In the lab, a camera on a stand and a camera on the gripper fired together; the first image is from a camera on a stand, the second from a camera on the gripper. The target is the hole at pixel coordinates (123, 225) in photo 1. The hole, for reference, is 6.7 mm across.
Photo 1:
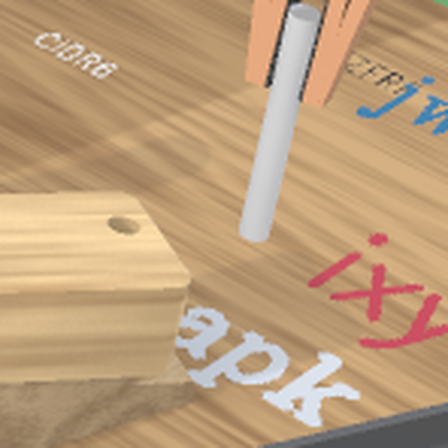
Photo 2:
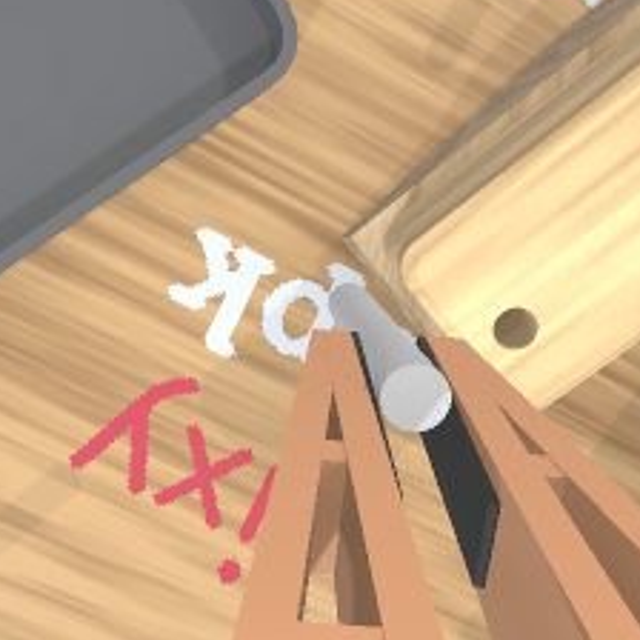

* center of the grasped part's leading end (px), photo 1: [253, 232]
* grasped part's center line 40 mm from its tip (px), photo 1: [295, 53]
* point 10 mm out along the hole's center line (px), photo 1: [133, 181]
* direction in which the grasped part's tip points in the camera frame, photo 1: [-0.20, 0.74, 0.64]
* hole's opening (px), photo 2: [515, 328]
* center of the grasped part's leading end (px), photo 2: [349, 303]
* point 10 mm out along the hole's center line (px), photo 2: [535, 348]
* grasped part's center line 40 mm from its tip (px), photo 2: [397, 373]
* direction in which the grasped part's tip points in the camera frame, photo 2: [0.05, -0.17, 0.98]
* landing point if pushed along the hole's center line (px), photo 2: [341, 284]
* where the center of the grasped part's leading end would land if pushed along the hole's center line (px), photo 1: [240, 284]

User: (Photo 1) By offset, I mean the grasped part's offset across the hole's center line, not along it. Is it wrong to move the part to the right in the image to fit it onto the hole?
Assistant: Yes

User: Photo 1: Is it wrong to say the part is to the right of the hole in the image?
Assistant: No

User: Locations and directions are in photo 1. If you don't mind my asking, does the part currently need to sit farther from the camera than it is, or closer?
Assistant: farther

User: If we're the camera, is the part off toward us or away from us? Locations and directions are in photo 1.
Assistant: toward us

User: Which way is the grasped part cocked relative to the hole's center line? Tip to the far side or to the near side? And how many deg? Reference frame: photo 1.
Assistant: far side, 5°

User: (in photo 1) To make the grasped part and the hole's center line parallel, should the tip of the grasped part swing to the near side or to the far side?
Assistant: near side
